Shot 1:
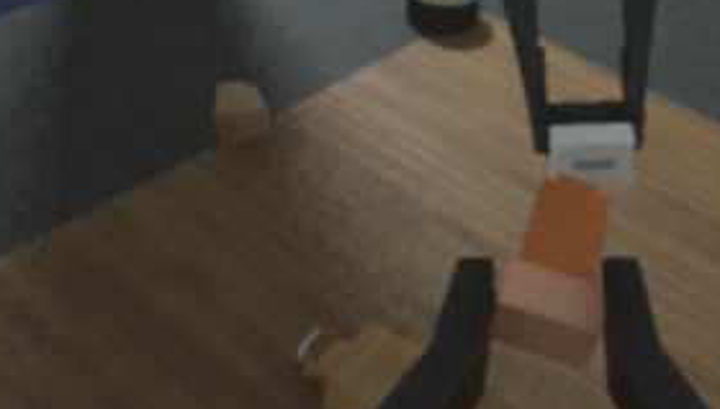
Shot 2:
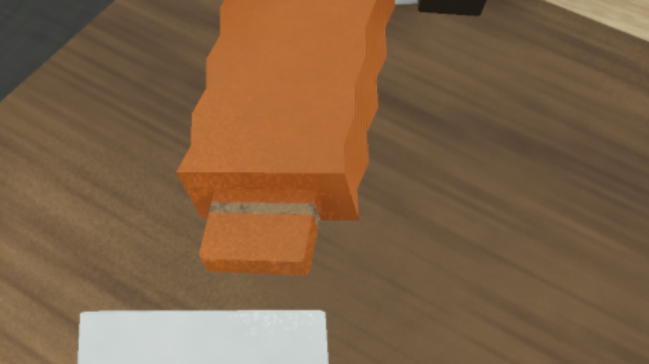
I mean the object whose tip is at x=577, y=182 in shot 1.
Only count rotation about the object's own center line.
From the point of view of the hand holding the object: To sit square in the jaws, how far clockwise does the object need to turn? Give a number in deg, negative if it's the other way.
-18
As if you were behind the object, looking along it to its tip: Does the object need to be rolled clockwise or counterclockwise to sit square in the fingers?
counterclockwise
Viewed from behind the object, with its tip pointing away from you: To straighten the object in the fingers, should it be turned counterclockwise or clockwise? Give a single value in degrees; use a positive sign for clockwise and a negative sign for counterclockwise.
-18
